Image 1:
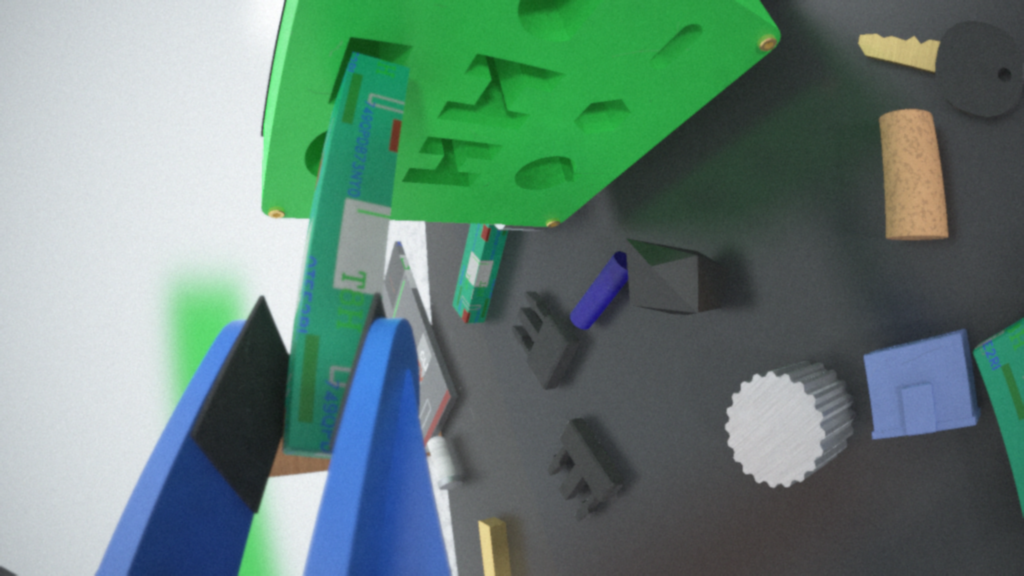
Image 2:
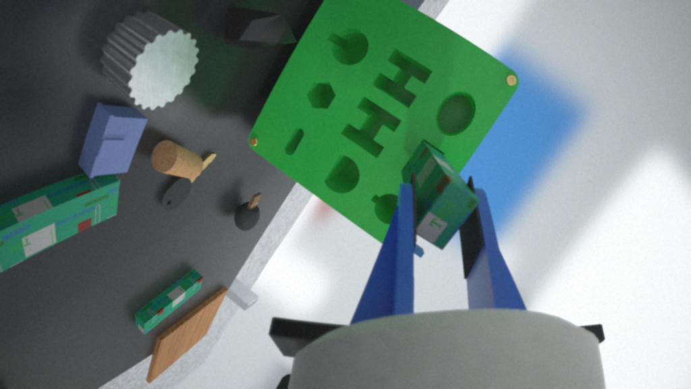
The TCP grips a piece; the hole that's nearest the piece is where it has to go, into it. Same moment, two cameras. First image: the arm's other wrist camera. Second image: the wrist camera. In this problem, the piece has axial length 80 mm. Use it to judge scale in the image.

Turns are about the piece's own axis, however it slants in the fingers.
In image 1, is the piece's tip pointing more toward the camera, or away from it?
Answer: Away
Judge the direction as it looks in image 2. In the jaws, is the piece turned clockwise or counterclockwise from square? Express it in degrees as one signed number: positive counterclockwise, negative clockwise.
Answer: -30
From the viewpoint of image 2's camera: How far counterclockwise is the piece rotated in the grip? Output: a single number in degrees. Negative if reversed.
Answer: -30
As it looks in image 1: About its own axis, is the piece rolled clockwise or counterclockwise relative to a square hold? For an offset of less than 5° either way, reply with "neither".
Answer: Clockwise
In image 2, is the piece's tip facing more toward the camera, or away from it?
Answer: Away
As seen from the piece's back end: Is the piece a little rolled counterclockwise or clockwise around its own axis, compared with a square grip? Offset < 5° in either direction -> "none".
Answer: Clockwise
